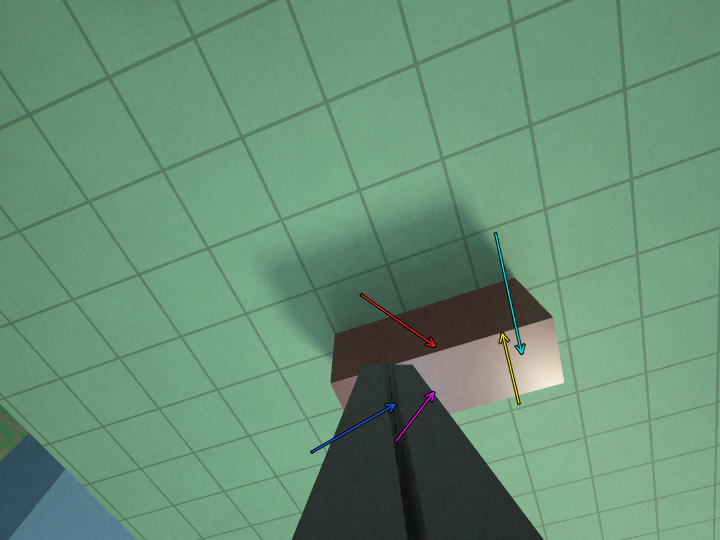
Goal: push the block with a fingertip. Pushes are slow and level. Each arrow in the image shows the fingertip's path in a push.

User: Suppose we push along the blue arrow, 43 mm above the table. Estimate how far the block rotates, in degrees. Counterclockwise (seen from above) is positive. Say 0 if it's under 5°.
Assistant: 0
